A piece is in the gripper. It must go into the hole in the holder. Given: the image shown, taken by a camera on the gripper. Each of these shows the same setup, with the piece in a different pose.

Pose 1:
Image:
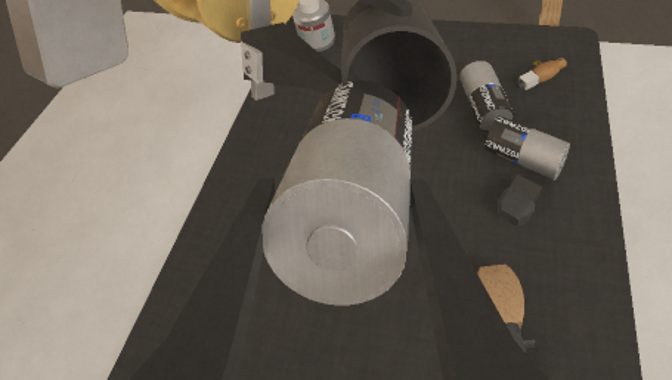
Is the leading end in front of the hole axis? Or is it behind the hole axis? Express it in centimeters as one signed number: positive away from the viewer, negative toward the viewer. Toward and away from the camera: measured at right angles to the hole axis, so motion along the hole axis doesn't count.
1.18
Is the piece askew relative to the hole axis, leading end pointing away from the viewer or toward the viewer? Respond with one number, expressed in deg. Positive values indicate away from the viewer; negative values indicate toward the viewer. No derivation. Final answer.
2.0
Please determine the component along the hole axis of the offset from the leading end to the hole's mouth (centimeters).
0.56 cm

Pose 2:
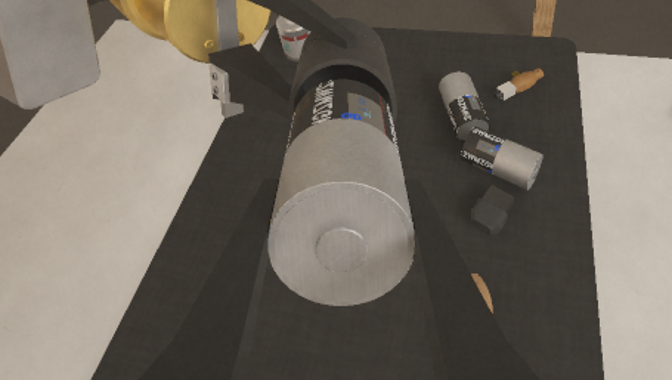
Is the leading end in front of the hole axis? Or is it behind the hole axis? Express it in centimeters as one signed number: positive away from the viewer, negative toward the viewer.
0.00
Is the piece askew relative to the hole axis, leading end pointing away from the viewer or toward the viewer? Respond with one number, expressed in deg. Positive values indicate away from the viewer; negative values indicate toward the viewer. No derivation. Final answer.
0.0
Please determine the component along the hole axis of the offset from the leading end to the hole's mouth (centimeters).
1.17 cm

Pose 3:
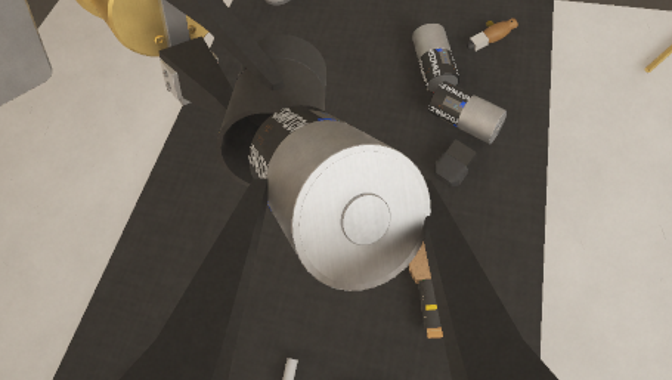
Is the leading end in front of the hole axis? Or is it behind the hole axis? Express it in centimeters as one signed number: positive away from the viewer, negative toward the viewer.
-1.30
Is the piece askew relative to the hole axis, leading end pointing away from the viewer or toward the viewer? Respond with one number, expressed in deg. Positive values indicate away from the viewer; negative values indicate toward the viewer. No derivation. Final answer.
28.8
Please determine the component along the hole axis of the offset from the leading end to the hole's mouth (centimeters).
1.47 cm

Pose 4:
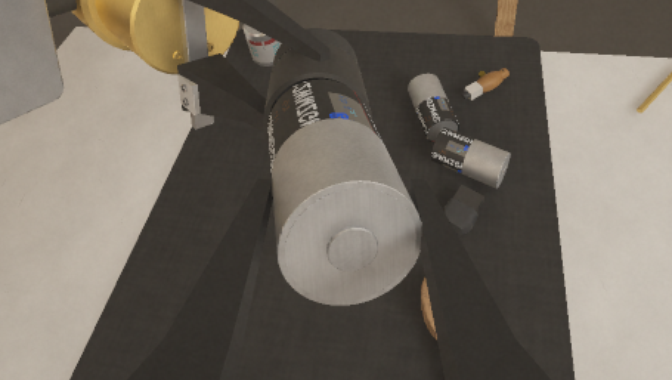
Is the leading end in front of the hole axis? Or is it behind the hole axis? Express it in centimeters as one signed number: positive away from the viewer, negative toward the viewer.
-0.45
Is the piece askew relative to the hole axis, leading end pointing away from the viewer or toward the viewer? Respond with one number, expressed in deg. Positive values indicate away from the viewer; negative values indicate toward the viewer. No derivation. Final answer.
-0.3
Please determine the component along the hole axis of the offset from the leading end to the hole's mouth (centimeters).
1.07 cm

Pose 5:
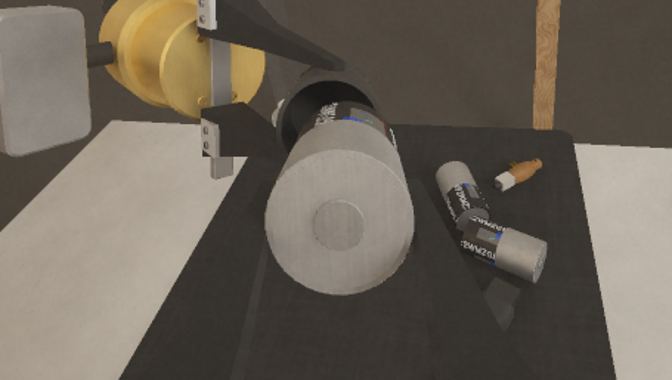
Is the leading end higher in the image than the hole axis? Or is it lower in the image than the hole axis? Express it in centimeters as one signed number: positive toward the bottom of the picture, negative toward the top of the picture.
0.48
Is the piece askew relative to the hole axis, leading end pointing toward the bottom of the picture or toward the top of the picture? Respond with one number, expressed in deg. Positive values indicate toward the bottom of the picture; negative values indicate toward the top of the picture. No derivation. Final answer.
-0.2
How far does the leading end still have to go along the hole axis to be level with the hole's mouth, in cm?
Can't tell exactly when looking along the axis: roughly 0.50 to 2.50 cm. A look from the side would help.

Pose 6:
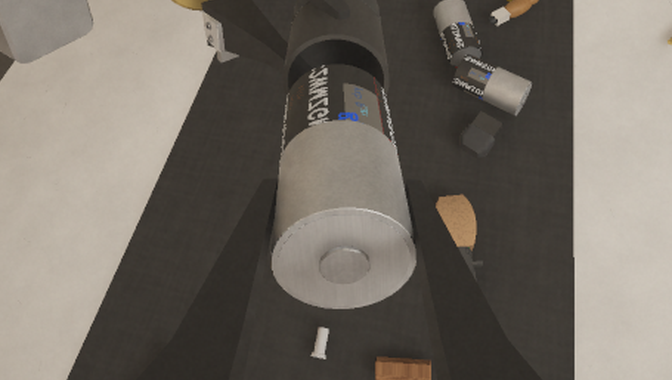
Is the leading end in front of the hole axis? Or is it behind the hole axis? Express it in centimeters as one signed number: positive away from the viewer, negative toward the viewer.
-0.21
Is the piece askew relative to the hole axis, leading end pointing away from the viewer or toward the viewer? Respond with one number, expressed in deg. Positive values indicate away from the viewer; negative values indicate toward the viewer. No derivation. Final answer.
0.0
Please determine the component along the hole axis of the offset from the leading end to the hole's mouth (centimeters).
1.89 cm

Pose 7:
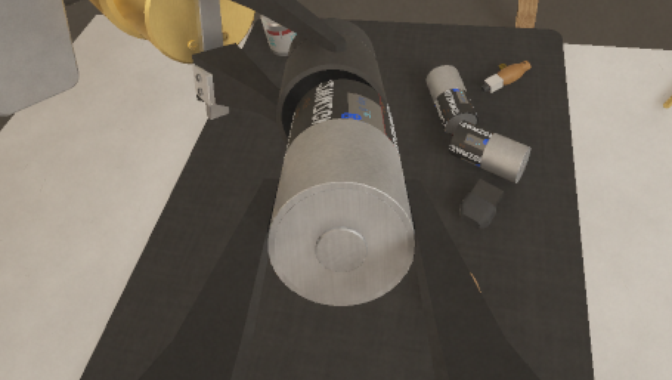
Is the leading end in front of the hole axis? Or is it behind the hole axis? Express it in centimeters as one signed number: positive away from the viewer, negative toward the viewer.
0.04
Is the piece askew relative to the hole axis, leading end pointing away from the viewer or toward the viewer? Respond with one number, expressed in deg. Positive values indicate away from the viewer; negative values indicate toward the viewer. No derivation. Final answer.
1.2
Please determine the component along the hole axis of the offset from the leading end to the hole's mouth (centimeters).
0.58 cm

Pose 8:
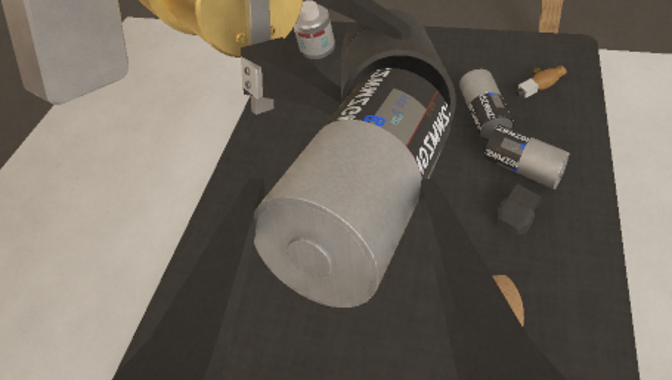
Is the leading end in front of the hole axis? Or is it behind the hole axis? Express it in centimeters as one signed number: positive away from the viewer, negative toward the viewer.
-0.01
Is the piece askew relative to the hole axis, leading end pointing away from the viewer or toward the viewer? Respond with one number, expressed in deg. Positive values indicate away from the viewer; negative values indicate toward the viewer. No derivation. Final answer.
-4.1
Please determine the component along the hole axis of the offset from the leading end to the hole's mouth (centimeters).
0.73 cm
